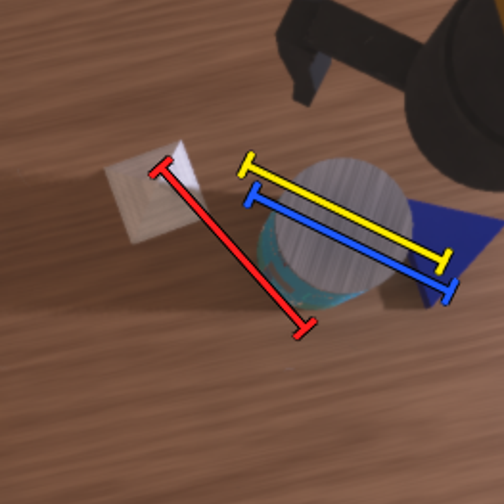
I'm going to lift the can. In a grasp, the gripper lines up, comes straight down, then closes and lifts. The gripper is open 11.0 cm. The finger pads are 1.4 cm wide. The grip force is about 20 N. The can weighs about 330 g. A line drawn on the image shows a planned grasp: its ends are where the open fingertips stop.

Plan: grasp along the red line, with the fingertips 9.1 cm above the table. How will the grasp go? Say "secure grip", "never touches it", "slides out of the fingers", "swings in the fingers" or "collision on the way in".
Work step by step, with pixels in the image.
Open fingertips: [160, 167] and [305, 328]
Way in: clear.
Between the pads: nothing. They close 0.3 cm to the side of it.
Answer: never touches it
